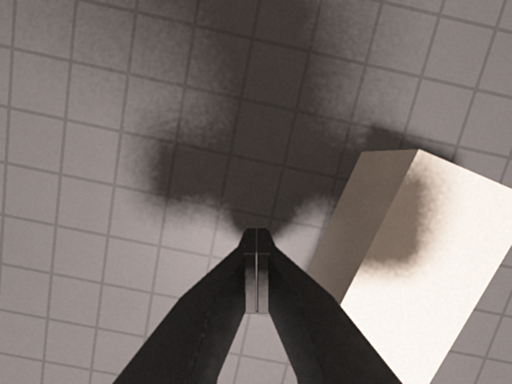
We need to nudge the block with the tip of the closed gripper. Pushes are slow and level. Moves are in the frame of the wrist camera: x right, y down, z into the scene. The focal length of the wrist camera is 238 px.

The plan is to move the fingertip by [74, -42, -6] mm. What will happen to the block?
It slides, and turns clockwise by about 25° (seen from above).
